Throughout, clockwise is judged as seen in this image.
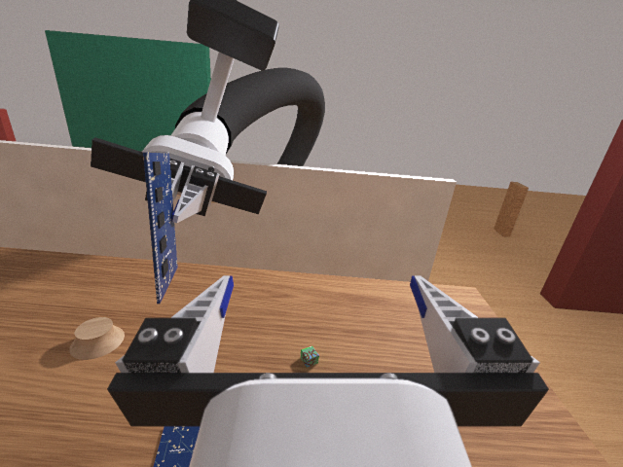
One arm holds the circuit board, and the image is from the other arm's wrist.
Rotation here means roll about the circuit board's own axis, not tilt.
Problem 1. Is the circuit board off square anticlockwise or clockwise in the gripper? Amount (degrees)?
anticlockwise, 17°
